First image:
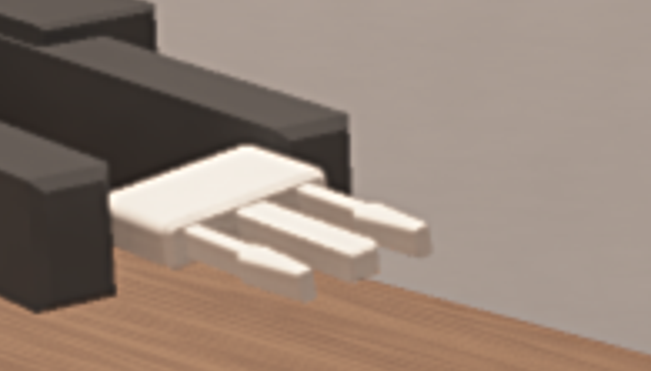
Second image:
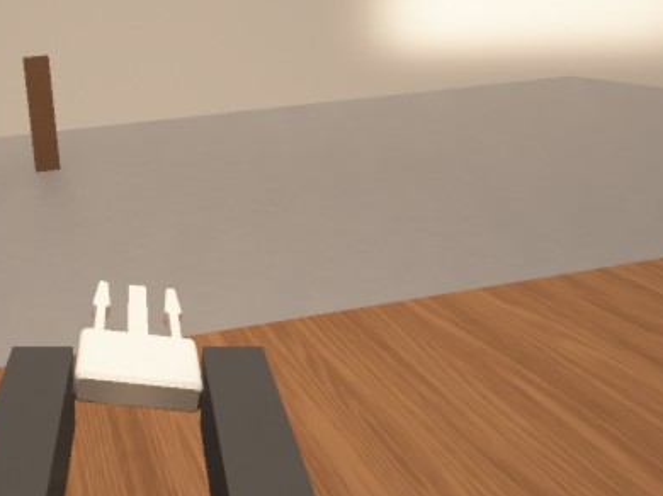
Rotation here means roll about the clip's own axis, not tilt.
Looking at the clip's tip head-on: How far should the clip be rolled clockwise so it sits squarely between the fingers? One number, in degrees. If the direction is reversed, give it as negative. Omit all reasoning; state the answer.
7
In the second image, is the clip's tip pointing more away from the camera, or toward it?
Away
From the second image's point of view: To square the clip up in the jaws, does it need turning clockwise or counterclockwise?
Counterclockwise
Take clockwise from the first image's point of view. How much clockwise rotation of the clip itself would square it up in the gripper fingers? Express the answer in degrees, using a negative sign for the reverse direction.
7
